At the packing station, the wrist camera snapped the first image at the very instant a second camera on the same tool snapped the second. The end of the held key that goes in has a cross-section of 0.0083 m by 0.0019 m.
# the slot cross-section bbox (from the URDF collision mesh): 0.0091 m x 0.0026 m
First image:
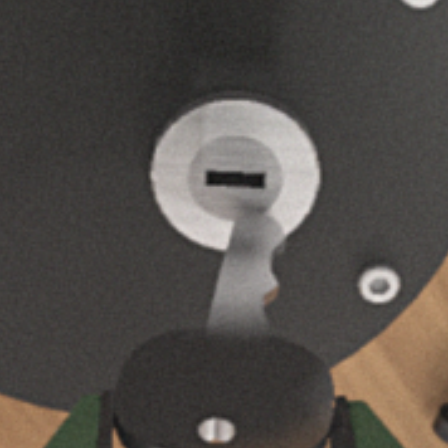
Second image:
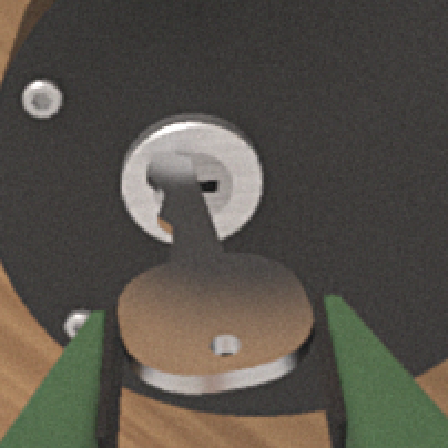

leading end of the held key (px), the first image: [263, 220]
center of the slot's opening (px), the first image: [235, 179]
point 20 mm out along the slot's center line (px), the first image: [235, 244]
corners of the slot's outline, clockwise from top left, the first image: [205, 169], [266, 172], [265, 188], [204, 185]
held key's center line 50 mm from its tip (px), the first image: [220, 422]
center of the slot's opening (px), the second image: [192, 187]
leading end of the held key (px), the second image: [163, 158]
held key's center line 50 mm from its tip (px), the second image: [220, 337]
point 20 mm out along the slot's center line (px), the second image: [199, 251]
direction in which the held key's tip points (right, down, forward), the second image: [-0.19, -0.56, 0.81]
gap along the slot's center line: 0.3 mm
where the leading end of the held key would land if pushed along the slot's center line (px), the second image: [163, 157]
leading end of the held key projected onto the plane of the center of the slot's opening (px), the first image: [263, 220]
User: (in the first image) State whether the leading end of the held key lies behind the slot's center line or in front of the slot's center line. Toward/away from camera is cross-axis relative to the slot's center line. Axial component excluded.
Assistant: behind
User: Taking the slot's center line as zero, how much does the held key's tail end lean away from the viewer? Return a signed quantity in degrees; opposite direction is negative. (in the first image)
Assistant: -0.8
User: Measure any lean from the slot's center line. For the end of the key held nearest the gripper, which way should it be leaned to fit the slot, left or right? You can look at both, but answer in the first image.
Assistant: right
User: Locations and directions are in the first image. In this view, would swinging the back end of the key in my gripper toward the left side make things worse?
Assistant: Yes
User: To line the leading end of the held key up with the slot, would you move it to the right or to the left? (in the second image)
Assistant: right
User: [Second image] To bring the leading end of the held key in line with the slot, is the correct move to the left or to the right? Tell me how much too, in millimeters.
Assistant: right, 4.7 mm
